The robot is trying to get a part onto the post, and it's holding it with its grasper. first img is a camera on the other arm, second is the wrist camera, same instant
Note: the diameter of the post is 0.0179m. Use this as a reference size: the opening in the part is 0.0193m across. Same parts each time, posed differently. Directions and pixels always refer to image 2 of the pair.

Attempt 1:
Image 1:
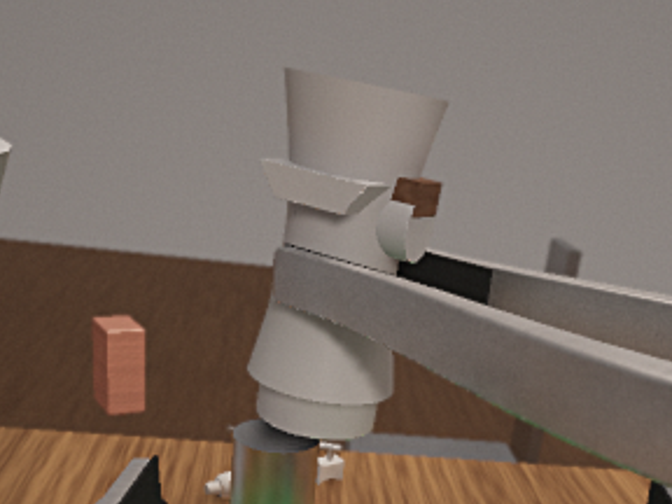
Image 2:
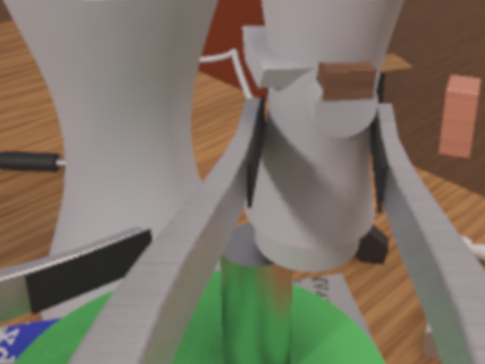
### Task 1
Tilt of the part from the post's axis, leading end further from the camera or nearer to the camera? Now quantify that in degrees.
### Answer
further, 2°

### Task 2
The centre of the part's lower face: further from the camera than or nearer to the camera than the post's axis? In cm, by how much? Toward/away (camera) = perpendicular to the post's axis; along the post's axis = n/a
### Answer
further, 0.10 cm

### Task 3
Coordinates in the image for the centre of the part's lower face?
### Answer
[306, 238]

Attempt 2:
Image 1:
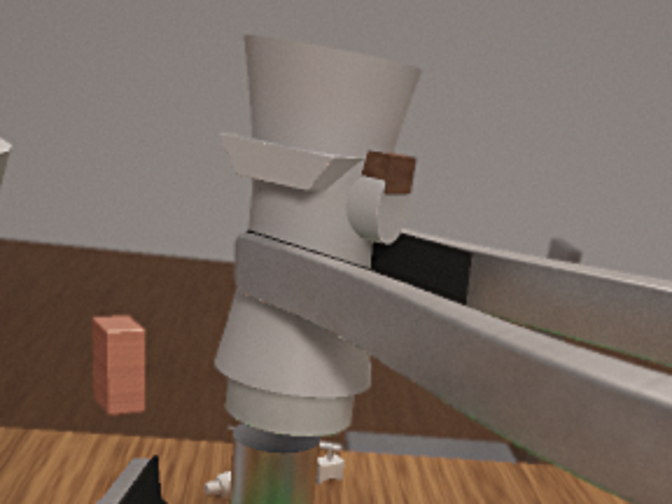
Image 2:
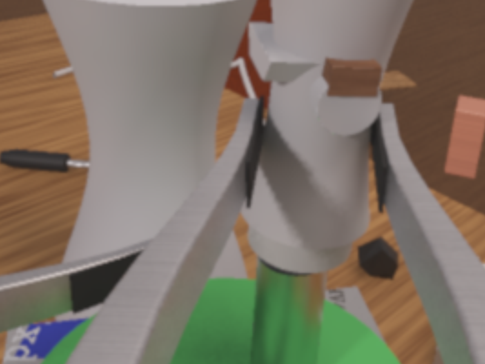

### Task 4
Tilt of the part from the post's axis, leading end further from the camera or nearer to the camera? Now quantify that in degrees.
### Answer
0°

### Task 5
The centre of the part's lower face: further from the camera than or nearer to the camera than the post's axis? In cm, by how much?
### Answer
nearer, 0.18 cm

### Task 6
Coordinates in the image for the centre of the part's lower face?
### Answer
[299, 240]

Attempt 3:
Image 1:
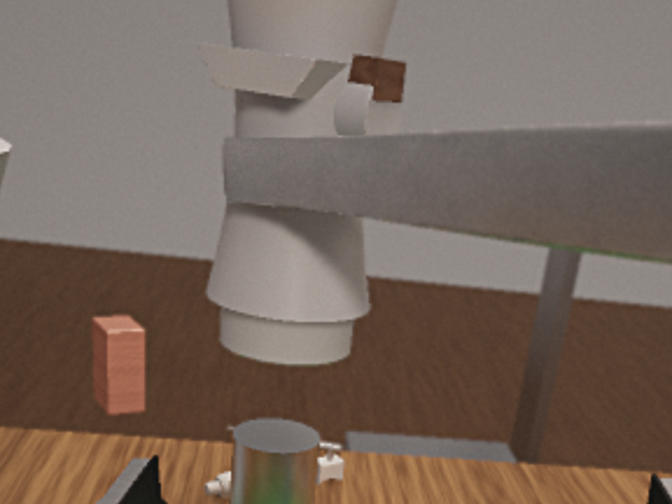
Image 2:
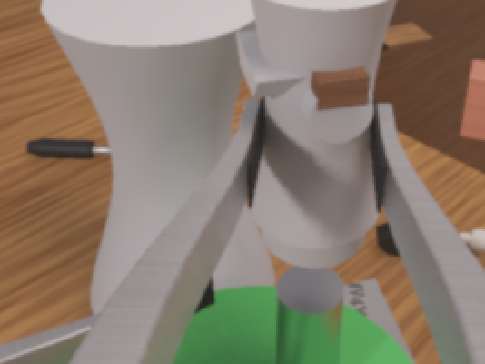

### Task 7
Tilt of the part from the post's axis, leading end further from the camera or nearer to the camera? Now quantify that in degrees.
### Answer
0°

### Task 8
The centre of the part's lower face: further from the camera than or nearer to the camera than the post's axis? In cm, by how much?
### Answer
nearer, 0.03 cm

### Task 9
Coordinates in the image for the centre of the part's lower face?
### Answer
[313, 232]

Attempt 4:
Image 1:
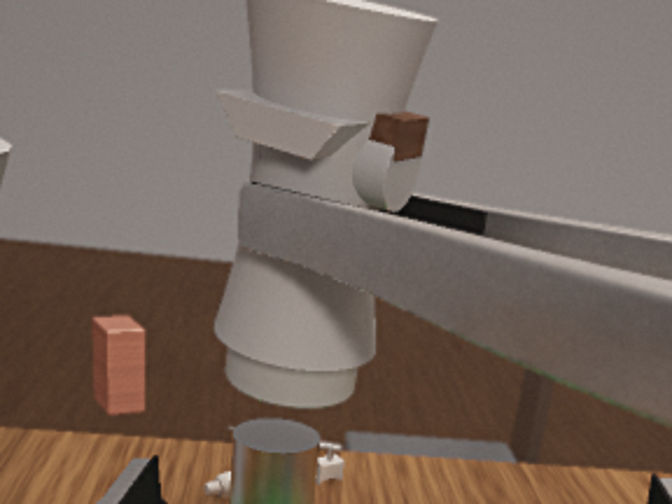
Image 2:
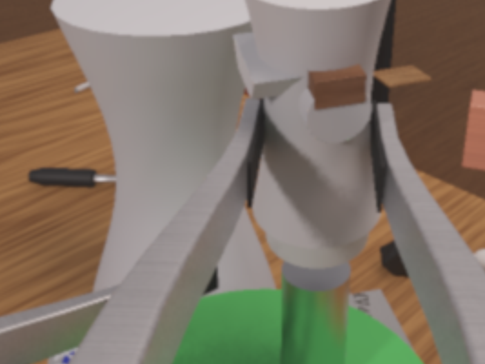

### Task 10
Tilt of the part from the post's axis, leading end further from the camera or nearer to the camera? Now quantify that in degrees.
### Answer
further, 6°

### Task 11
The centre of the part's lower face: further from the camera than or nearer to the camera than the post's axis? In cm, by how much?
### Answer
nearer, 0.28 cm

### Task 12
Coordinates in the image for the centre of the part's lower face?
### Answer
[317, 232]

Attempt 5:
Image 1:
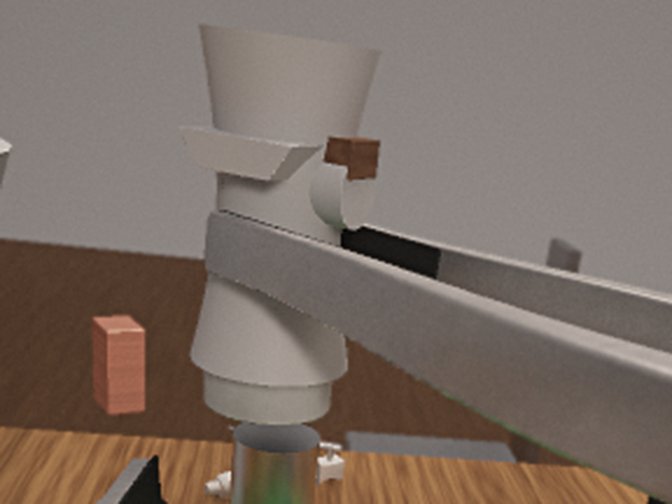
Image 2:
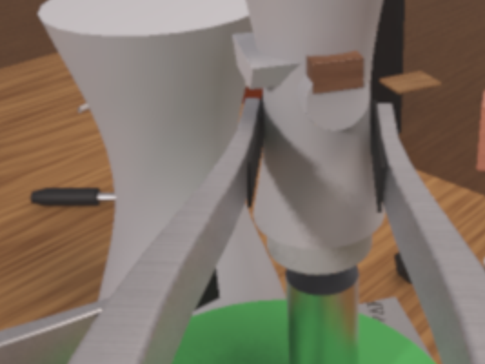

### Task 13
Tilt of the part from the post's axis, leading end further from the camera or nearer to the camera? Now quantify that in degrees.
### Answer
0°

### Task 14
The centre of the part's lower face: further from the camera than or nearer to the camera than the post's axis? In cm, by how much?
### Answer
further, 0.30 cm

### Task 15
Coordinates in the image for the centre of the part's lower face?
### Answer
[319, 242]
